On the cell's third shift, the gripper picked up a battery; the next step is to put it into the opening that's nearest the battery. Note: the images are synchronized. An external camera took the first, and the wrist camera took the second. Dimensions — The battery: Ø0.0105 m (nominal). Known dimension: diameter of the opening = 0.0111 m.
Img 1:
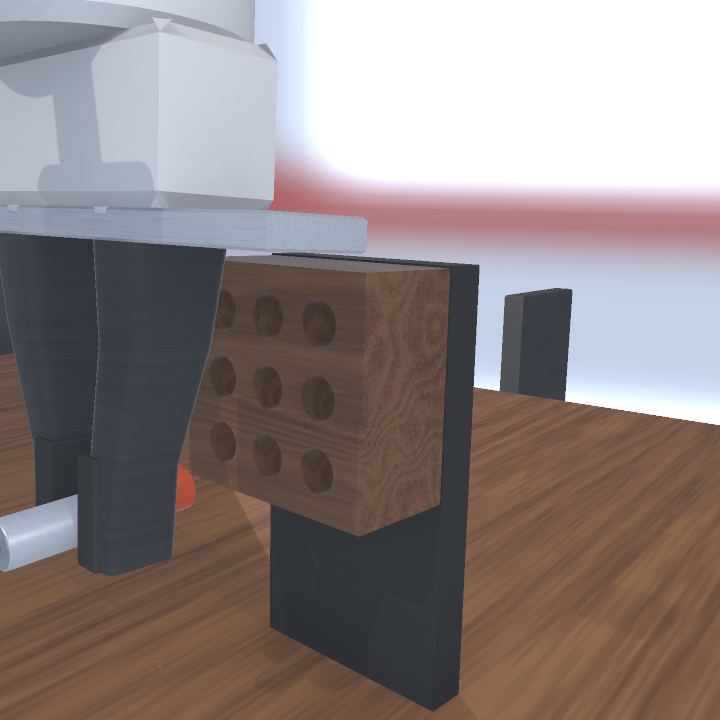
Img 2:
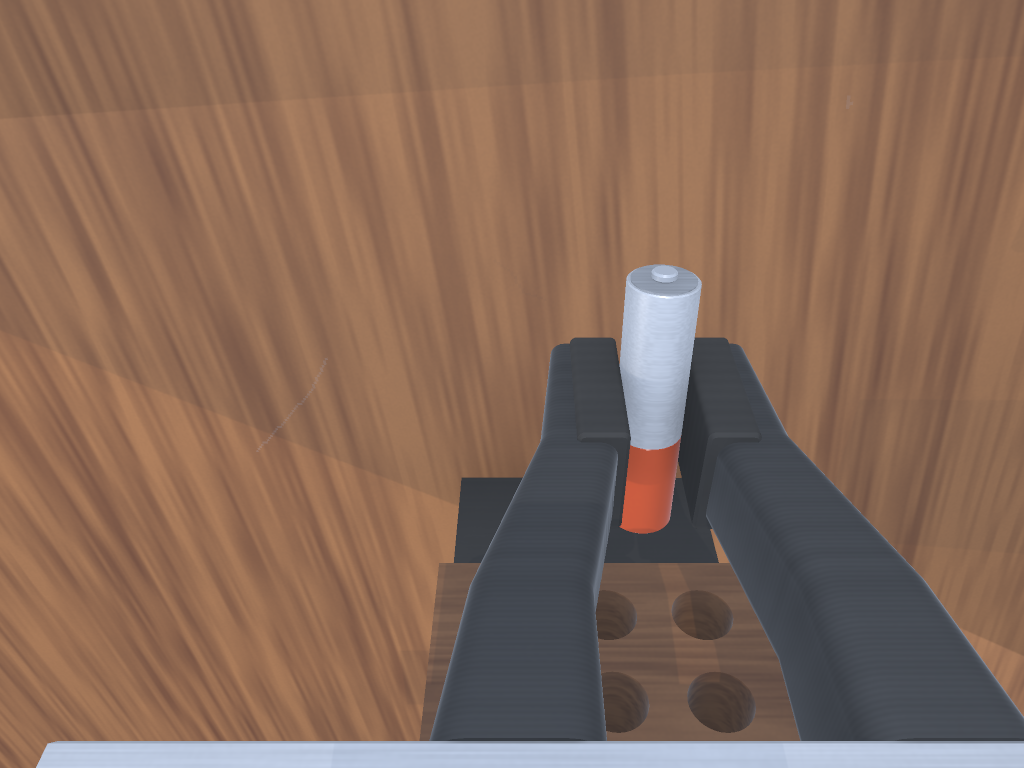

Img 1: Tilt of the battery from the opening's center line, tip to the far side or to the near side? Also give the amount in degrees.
1 degree to the near side
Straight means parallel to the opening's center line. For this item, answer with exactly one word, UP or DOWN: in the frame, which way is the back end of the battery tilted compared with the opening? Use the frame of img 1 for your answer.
DOWN
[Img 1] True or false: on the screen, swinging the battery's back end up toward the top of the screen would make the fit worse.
False
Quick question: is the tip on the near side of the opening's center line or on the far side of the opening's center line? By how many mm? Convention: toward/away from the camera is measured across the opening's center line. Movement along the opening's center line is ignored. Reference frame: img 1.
6 mm to the far side
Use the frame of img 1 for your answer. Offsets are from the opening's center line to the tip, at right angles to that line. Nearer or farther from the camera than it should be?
farther
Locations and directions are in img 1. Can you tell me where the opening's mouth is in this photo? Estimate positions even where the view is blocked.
(266, 455)
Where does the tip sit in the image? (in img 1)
(183, 485)
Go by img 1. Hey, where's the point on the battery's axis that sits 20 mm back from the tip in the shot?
(106, 510)
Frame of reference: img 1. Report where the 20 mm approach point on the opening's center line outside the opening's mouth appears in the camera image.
(201, 472)
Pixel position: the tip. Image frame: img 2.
(639, 513)
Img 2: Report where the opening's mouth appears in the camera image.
(606, 614)
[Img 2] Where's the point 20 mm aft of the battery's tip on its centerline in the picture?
(649, 417)
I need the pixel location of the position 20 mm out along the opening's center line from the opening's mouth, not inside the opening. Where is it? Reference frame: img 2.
(613, 538)
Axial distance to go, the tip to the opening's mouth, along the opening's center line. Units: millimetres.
22 mm
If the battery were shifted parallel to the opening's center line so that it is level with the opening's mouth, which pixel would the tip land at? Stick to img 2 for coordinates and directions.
(629, 597)
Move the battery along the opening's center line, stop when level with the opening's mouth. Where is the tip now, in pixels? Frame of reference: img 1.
(254, 466)
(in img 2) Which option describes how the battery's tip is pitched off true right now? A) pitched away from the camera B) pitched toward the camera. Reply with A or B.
B
